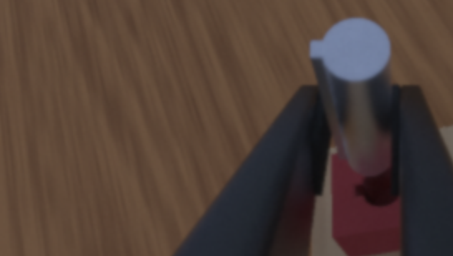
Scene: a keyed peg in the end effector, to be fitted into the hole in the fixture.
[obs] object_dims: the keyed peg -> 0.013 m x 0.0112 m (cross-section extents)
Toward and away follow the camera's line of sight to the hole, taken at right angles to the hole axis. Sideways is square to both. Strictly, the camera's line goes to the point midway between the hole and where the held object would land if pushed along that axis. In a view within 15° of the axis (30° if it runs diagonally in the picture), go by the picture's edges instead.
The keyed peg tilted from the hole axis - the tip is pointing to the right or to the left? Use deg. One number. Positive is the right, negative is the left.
-6

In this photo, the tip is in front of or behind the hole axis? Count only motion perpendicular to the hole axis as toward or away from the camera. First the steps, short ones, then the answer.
Tip at [369, 153], hole at [382, 185]
Gap along the axis ≈ 19.2 mm
Pushed straight in, it lands at [388, 187]
Its miss has a component of 5.0 px toward the viewer
Scale that way ≈ 3.3 px/mm
Offset = 5.0 / 3.3 = 1.5 mm
=> In front

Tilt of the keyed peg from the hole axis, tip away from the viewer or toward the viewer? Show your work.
Tip at [369, 153]
50 mm back along its center line: [358, 71]
If it were straight, that would be at [299, 26]
The difference has a component of 59.5 px toward the viewer
At about 4.17 px/mm, that's 59.5 / 4.17 = 14.3 mm
Its tail end leans asin(14.3 / 50) = 17° that way, so its tip points away from the viewer
=> Away
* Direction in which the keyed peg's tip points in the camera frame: [0.00, 0.39, 0.92]
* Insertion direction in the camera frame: [0.23, 0.55, 0.80]
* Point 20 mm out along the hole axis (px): [362, 149]
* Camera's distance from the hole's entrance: 18.5 cm
